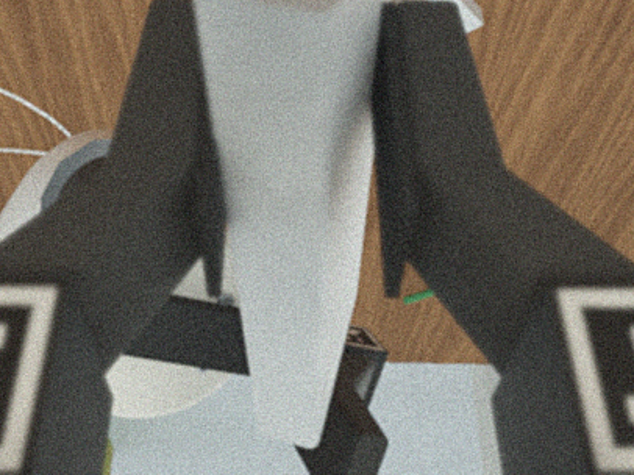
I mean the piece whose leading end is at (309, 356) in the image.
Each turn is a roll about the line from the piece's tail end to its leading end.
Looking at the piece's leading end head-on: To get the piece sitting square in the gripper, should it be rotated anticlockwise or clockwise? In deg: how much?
clockwise, 15.8 degrees
